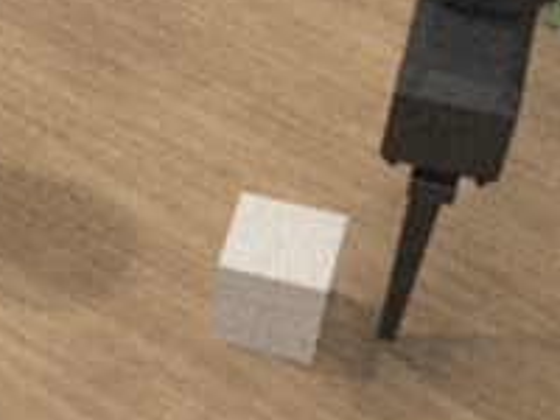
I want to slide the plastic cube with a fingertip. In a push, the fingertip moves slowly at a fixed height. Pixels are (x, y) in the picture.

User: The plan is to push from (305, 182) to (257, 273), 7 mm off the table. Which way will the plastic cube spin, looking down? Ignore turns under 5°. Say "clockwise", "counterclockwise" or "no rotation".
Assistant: counterclockwise
